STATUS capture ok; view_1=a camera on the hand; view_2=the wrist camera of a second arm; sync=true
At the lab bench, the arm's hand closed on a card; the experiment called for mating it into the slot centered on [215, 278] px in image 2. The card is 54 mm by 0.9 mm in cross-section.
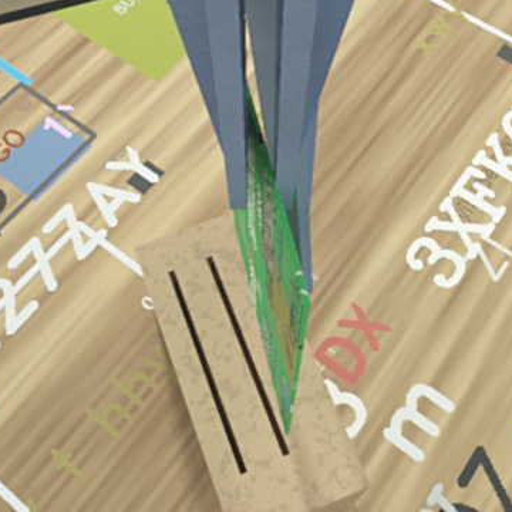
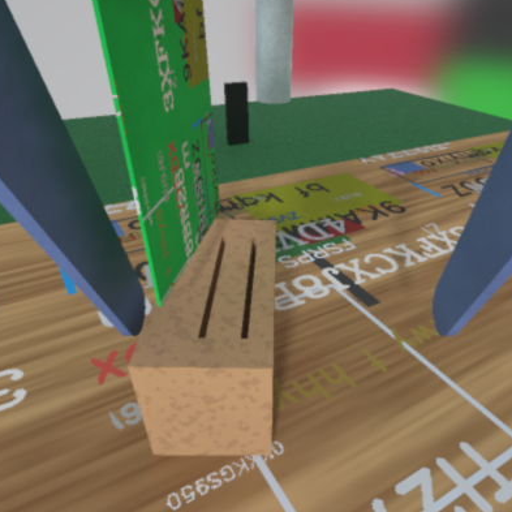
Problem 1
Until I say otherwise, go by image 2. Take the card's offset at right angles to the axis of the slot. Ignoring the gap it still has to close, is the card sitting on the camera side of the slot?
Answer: Yes

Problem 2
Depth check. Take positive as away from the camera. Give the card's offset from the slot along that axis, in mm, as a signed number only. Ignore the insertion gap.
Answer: -0.7

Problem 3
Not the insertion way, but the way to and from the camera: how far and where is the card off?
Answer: 0.7 mm too close to the camera

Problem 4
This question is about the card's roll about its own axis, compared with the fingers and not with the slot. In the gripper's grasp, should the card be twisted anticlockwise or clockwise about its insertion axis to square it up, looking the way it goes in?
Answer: Clockwise

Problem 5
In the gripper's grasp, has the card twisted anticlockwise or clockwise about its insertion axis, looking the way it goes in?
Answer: Anticlockwise

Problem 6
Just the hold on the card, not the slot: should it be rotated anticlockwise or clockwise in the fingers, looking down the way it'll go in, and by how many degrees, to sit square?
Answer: Clockwise, 13.4°

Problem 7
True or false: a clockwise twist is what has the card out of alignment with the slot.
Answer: True

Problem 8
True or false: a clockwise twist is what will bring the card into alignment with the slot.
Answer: False

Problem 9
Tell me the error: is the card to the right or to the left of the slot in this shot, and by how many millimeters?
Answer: To the left, 5.1 millimeters

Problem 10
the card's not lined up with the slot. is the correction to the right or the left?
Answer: to the right
